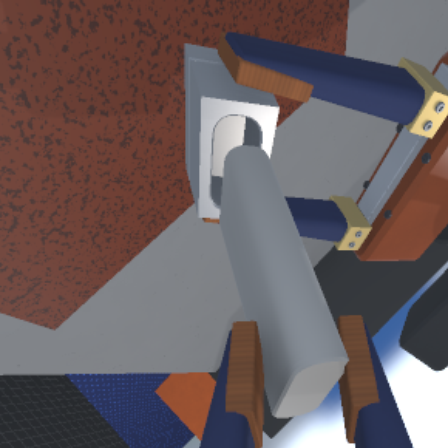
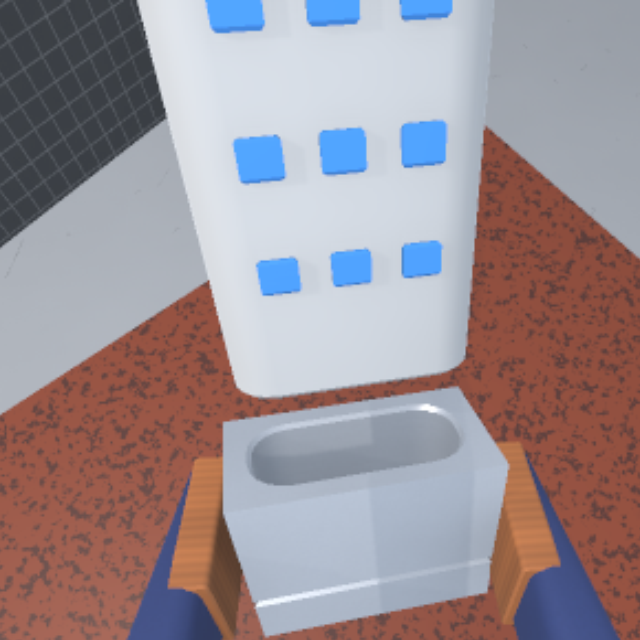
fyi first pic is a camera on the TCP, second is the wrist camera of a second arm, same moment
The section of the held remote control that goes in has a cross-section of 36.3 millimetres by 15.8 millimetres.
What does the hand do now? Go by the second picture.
It's lined up and straight, so push it straight in.
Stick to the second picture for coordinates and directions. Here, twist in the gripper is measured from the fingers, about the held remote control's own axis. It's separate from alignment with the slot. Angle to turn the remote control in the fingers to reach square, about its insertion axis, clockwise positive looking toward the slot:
-17°
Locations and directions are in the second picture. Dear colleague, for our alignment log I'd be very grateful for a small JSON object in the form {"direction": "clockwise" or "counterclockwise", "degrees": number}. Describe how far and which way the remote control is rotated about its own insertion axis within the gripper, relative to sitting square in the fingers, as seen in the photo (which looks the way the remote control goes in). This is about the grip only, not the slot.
{"direction": "clockwise", "degrees": 17}
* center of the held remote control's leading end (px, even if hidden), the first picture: [242, 193]
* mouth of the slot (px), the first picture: [234, 168]
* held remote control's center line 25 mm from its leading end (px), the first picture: [258, 242]
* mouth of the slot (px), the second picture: [355, 441]
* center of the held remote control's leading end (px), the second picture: [350, 364]
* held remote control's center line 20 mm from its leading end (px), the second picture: [339, 224]
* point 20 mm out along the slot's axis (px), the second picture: [346, 333]
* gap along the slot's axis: 15 mm
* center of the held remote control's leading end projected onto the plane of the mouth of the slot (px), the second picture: [356, 440]
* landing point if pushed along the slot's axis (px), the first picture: [234, 167]
